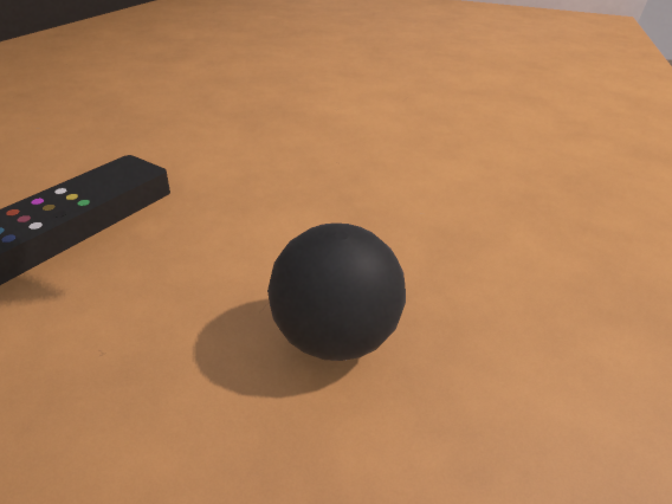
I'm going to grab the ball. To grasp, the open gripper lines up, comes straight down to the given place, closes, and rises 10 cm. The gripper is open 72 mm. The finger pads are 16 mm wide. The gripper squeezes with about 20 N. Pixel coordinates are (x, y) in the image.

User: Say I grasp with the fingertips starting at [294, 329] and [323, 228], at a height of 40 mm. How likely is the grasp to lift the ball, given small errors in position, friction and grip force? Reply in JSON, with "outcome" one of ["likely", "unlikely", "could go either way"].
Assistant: {"outcome": "could go either way"}
